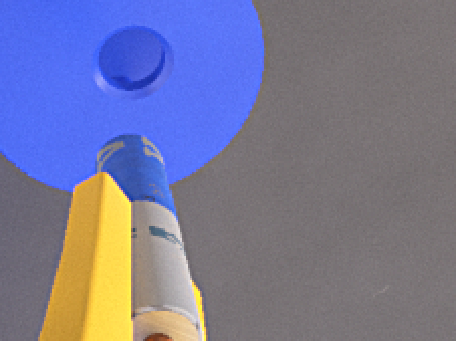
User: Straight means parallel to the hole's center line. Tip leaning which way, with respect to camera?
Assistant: Away from the camera.

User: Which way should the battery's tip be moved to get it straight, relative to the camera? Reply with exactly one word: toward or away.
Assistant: toward

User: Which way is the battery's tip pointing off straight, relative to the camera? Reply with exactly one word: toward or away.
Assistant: away

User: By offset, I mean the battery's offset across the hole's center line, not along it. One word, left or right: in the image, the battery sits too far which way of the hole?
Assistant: left

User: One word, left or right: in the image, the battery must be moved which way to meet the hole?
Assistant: right

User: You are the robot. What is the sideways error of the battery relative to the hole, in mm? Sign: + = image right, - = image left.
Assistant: -4.4 mm

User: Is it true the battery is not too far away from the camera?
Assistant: No
